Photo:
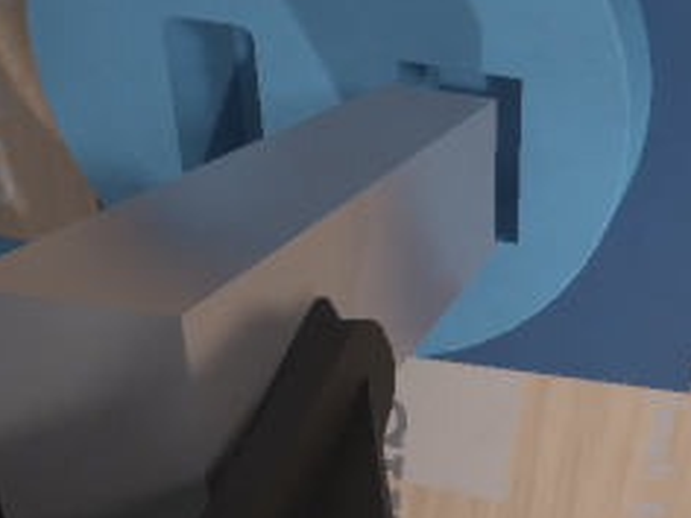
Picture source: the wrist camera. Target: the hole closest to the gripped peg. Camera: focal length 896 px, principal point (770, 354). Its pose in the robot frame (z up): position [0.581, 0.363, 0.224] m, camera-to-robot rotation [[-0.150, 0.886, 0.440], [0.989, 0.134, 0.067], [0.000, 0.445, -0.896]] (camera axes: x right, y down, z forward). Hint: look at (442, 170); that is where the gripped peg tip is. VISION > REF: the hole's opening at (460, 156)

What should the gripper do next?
It's lined up and straight, so slide it straight in.
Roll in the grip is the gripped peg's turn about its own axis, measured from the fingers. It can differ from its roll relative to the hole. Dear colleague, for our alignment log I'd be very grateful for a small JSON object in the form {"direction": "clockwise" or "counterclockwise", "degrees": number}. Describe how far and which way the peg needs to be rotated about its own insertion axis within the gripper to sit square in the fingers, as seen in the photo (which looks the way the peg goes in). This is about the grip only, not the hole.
{"direction": "counterclockwise", "degrees": 9}
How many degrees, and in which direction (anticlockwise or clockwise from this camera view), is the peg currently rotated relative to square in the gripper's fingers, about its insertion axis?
9°, clockwise
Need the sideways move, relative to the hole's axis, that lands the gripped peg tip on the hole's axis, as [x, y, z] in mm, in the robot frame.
[-0.4, 0.3, 0.0]
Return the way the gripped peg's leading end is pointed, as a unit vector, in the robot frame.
[0.00, 0.00, -1.00]
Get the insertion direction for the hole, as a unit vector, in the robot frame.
[0.00, 0.00, -1.00]
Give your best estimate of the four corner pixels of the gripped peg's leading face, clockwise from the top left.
(387, 82), (496, 99), (494, 251), (393, 237)
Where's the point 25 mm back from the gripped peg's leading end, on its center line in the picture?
(395, 208)
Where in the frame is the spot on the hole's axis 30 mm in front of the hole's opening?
(407, 198)
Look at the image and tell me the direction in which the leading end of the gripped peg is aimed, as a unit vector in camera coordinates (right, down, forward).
[0.00, -0.44, 0.90]
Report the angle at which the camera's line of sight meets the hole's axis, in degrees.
23 degrees
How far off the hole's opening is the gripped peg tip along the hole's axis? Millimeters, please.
10 mm
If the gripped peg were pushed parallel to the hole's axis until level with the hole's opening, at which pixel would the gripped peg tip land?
(458, 157)
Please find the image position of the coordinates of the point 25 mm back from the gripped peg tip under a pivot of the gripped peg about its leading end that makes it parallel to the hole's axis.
(395, 208)
